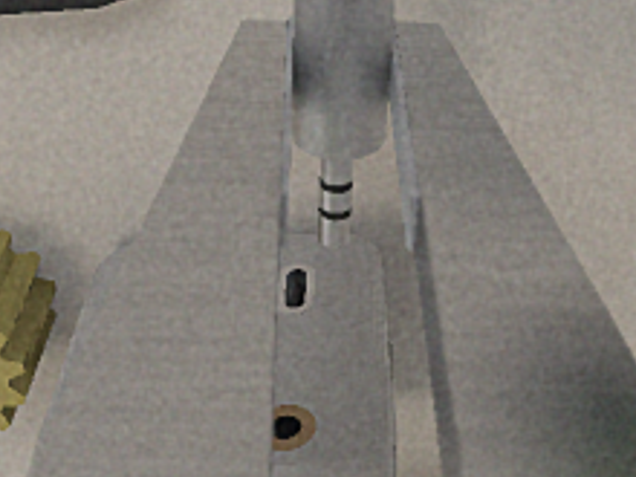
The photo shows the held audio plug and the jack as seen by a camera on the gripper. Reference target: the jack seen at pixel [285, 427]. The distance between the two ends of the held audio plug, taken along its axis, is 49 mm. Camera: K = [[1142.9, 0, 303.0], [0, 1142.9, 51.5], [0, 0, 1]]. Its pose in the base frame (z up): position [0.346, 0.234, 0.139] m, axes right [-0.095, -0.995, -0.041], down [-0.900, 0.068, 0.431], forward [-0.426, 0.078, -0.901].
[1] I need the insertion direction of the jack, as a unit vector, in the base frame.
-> [-1.00, 0.00, 0.00]
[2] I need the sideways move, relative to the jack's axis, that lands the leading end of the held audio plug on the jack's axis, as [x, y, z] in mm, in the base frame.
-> [0.0, 7.3, 4.5]
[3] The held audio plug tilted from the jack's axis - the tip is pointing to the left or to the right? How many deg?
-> left, 6 deg
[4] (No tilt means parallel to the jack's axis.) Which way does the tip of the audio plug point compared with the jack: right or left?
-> Left
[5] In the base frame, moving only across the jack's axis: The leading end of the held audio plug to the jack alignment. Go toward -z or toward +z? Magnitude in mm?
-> +z, 5 mm
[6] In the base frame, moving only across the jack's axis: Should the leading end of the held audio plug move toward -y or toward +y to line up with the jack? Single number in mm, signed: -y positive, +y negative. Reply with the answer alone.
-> -7
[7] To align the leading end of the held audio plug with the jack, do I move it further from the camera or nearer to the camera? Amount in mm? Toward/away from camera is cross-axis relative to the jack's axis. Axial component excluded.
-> nearer, 4 mm
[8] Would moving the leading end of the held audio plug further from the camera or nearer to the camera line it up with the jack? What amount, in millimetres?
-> nearer, 4 mm
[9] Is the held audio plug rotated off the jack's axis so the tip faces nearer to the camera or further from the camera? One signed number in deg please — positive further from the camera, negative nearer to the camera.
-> 4
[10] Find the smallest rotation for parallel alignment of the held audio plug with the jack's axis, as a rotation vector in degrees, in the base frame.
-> [0, 3, 7]
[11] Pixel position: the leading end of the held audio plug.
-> [333, 241]
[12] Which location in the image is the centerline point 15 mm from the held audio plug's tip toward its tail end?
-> [338, 125]
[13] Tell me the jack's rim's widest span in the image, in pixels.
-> 33 px
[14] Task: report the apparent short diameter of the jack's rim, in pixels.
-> 24 px
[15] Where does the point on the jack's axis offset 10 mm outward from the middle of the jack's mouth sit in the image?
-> [276, 358]
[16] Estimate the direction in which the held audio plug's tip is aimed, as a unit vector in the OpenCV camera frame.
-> [-0.02, 0.88, 0.48]
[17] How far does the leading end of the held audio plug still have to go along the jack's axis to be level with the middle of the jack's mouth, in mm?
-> 22 mm
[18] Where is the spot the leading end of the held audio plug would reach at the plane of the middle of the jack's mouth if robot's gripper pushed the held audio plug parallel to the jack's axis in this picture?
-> [349, 396]
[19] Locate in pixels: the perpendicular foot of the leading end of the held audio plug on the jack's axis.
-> [264, 270]
